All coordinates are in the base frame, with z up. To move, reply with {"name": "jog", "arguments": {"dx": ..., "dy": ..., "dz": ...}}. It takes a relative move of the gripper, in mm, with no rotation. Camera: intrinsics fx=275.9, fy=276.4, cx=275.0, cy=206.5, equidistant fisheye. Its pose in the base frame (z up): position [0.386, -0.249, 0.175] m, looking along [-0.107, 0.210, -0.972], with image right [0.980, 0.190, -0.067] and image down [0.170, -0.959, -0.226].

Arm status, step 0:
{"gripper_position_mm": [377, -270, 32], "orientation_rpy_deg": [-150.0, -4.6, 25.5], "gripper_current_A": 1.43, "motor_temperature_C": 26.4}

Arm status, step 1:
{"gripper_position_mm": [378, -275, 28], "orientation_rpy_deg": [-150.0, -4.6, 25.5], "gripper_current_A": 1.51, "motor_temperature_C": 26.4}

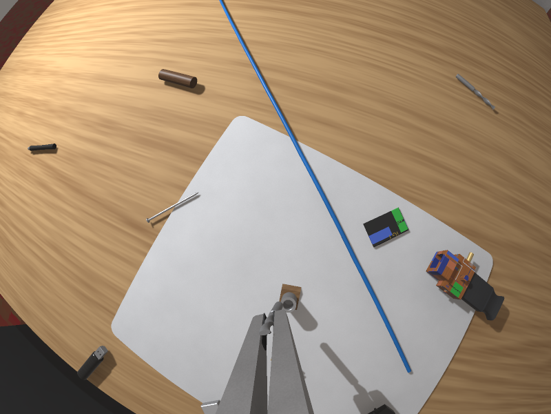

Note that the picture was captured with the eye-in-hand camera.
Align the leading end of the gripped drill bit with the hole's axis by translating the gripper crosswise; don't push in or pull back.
{"name": "jog", "arguments": {"dx": 6, "dy": -3, "dz": 0}}
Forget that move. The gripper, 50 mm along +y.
{"name": "jog", "arguments": {"dx": 0, "dy": 50, "dz": 0}}
